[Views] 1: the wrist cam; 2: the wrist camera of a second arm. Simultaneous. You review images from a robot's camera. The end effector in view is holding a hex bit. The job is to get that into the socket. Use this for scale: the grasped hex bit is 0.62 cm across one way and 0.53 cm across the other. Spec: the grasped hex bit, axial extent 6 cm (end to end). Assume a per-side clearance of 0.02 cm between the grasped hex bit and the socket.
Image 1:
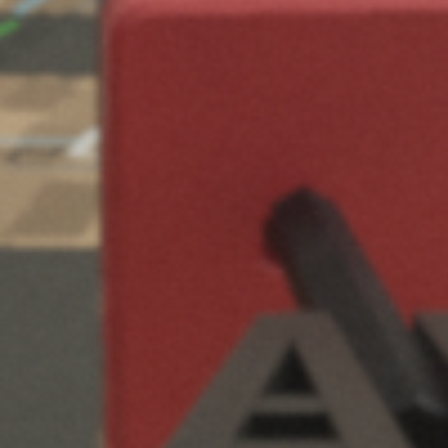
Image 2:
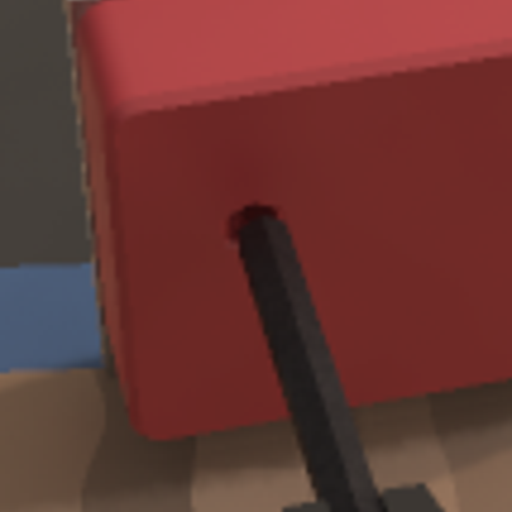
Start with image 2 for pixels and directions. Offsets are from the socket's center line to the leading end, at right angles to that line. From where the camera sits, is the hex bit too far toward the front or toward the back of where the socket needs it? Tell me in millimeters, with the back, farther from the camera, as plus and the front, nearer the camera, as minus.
-2.4 mm
